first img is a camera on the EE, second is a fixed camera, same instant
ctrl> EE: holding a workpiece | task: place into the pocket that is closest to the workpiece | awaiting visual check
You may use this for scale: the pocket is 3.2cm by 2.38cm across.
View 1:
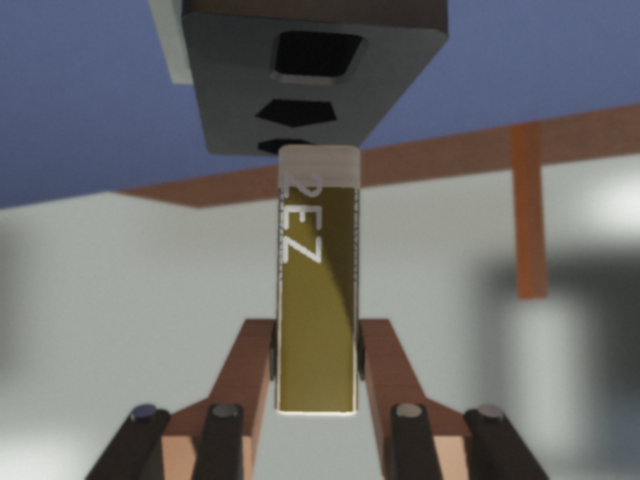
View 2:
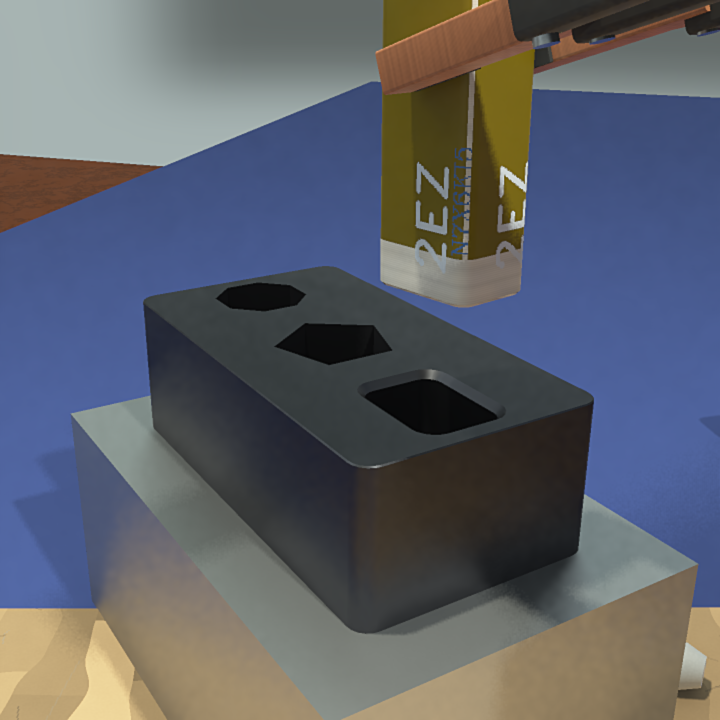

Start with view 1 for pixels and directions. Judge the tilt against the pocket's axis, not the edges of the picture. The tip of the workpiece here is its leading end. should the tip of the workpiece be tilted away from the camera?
yes
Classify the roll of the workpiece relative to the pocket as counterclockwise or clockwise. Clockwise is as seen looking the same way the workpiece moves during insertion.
Counterclockwise
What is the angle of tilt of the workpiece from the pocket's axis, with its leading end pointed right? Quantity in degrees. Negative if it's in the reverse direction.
1.1
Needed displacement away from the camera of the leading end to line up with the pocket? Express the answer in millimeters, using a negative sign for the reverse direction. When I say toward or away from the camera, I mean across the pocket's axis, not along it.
5.9
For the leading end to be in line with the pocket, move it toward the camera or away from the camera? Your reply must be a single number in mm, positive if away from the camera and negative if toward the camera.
5.9
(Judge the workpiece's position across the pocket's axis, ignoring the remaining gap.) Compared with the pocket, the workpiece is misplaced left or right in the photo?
Right
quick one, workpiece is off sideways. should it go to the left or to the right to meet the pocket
to the left
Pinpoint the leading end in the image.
(319, 157)
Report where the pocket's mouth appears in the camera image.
(315, 61)
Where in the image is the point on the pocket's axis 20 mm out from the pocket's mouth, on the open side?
(316, 124)
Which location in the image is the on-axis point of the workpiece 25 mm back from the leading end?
(318, 243)
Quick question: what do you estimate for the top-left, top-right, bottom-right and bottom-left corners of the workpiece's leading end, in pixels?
(281, 144), (358, 145), (351, 168), (287, 167)
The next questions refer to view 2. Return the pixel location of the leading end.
(449, 287)
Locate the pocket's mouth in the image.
(430, 399)
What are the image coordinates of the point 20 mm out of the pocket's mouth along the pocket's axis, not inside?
(432, 326)
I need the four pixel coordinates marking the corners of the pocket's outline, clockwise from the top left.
(357, 387), (431, 369), (506, 412), (428, 434)
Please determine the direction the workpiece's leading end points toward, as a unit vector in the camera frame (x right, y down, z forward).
[0.00, 0.94, 0.35]
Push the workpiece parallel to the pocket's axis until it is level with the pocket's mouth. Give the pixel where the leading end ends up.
(443, 408)
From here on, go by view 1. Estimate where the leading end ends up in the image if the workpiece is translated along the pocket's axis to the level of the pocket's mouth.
(318, 52)
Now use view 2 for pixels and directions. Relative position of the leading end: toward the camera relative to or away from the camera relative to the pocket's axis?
Toward
